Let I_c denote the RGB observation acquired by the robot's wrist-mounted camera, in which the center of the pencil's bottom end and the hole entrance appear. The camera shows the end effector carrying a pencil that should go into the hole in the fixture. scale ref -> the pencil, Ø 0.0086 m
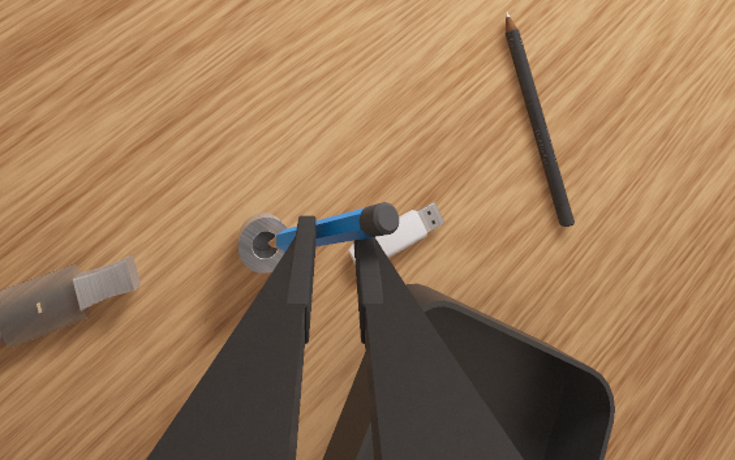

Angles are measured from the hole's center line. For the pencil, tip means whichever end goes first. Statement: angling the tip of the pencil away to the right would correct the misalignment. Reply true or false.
true

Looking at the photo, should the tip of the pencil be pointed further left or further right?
It should be pointed further right.

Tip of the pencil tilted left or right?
Left

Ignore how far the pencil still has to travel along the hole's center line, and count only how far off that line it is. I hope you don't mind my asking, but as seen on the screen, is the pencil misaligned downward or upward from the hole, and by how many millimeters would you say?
Upward, 1.4 mm

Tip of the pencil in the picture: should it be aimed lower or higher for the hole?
higher

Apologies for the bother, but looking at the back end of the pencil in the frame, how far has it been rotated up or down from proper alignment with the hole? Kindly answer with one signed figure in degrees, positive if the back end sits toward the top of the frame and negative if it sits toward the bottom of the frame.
+11.7°
